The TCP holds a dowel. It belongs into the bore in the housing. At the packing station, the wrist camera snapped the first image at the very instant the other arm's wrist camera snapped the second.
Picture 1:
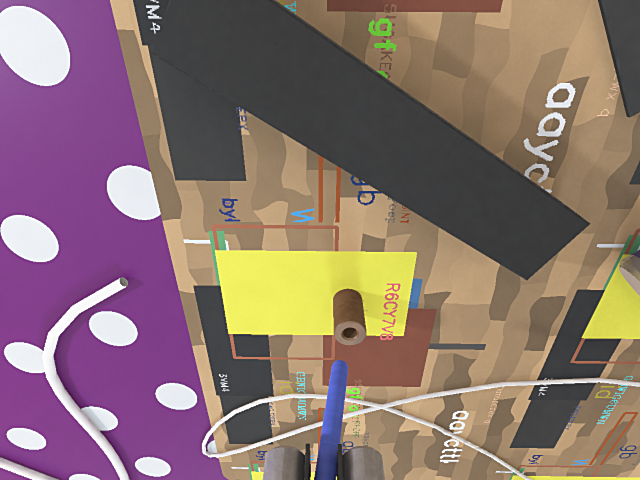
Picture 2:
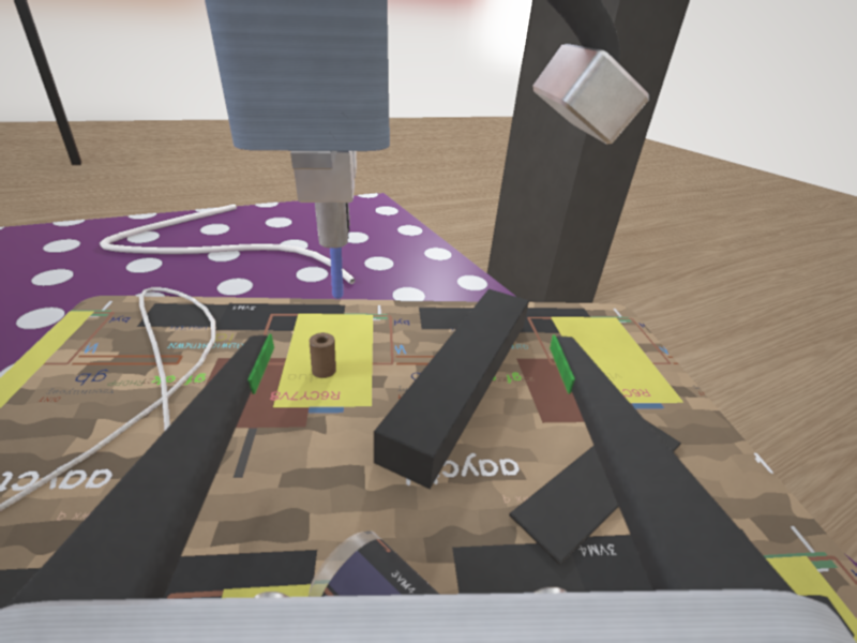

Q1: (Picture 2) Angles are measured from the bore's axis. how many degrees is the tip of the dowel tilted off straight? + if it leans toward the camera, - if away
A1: +8°

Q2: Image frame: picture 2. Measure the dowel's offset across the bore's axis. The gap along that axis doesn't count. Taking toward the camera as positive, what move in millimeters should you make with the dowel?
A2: 4 mm

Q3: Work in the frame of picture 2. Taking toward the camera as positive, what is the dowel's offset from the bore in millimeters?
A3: -4 mm

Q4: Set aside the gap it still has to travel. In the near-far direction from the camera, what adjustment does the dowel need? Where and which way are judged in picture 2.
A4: Move it nearer the camera.

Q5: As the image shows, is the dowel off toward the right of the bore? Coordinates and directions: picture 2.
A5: Yes

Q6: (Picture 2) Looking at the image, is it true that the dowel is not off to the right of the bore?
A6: No

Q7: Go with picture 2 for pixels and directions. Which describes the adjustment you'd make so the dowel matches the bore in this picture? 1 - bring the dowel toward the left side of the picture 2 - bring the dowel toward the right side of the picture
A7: 1
